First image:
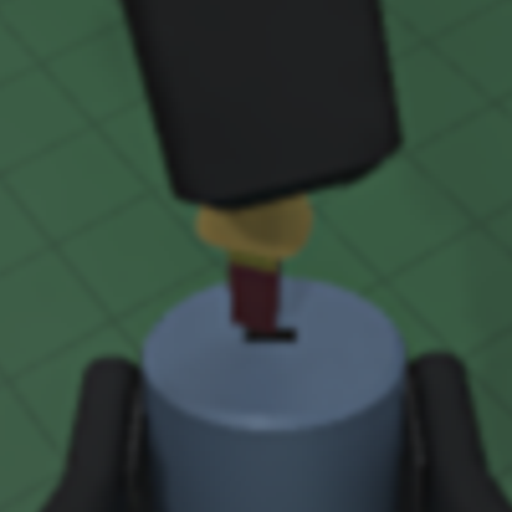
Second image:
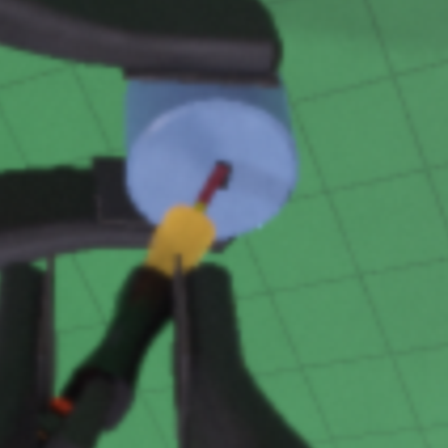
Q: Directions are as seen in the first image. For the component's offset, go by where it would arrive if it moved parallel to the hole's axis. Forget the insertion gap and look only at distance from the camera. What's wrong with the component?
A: Too close to the camera.
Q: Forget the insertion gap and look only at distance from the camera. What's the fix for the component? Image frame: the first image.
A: Move it away from the camera.
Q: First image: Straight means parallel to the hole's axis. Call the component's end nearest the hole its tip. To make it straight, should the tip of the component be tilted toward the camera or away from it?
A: The tip should be tilted 21° toward the camera.
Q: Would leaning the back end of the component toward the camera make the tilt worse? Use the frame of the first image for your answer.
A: Yes
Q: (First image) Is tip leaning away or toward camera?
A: away
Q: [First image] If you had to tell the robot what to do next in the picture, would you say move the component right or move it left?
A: I'd say move it right.
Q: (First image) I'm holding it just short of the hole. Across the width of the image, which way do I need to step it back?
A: To the right.
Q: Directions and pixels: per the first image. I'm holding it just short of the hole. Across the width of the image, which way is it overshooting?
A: To the left.
